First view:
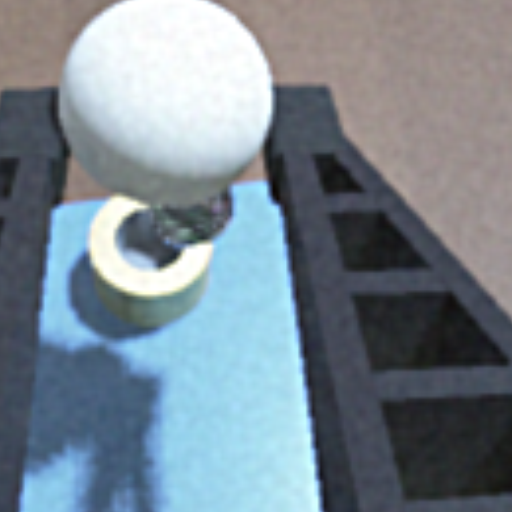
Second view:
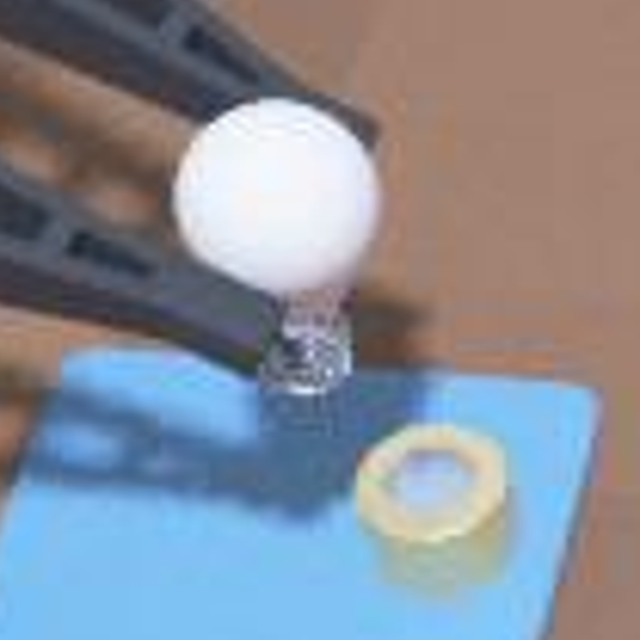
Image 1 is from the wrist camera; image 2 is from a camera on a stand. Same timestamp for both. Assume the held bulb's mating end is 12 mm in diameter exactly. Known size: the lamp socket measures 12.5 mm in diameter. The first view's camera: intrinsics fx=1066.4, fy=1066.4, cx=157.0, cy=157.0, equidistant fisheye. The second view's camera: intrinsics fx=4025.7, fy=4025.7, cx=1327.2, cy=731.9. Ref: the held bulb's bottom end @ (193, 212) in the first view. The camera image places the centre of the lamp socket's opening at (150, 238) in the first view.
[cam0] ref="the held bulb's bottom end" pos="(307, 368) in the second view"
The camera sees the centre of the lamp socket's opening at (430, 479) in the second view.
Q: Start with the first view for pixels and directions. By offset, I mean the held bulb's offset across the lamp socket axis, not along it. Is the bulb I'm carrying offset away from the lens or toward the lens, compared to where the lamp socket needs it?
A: It's offset toward the lens.

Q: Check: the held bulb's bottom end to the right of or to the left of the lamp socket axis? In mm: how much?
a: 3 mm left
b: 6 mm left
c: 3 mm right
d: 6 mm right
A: d

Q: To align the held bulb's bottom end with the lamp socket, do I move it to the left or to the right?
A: left

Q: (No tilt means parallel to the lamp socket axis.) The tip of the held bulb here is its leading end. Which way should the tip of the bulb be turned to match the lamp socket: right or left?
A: Left
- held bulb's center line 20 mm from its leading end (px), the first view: (173, 132)
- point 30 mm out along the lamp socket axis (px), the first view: (146, 140)
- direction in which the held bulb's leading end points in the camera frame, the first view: [0.15, 0.53, 0.83]
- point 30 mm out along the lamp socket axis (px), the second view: (392, 328)
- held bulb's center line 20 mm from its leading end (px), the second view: (286, 246)
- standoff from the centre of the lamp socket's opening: 27 mm
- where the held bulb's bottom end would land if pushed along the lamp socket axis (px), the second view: (344, 502)
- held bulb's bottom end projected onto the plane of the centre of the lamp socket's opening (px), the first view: (190, 292)

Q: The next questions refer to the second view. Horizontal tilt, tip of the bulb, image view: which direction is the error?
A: Left

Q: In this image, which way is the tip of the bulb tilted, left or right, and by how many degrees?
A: Left, 5 degrees

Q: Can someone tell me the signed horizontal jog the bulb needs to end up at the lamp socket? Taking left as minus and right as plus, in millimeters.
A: +12 mm

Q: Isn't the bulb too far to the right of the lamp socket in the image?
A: No
